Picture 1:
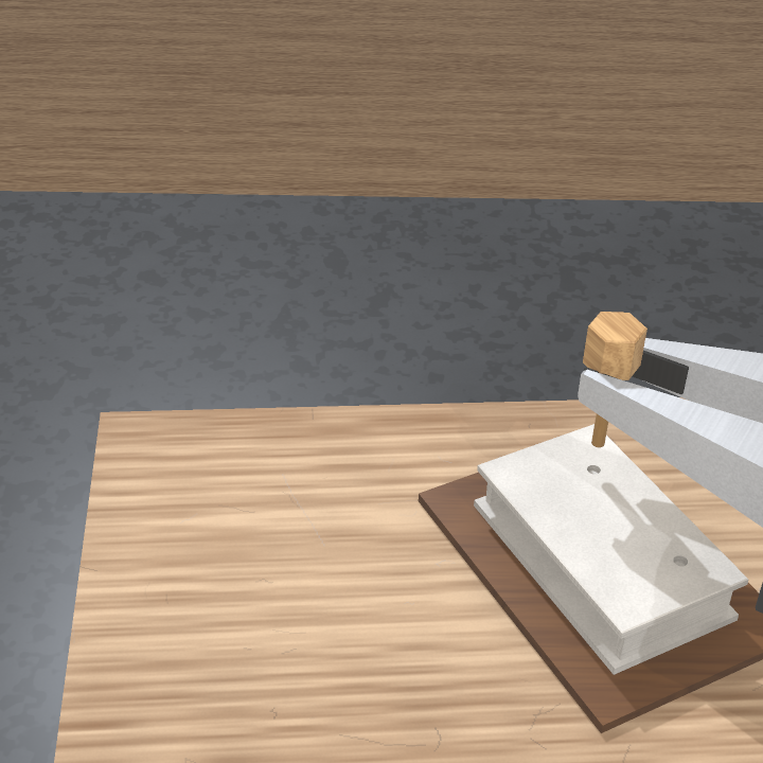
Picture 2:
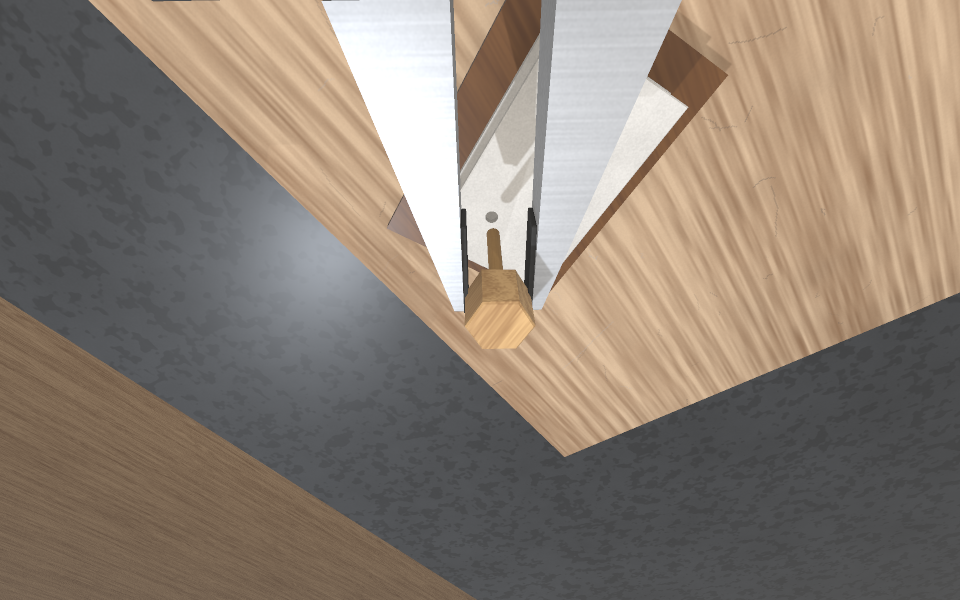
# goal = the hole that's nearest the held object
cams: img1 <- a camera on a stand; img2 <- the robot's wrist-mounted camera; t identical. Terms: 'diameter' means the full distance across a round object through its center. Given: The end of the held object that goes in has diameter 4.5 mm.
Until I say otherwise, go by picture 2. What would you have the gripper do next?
It's lined up and straight, so guide it straight in.
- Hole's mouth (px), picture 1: (593, 469)
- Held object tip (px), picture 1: (598, 443)
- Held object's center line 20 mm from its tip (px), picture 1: (605, 398)
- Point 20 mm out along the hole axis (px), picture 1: (601, 426)
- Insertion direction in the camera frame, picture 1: [-0.03, 0.78, 0.63]
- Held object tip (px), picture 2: (493, 233)
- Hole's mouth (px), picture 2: (491, 217)
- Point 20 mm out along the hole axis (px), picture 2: (494, 245)
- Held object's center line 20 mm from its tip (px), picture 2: (495, 265)
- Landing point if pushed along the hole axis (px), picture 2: (491, 217)
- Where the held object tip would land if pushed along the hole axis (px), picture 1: (593, 469)
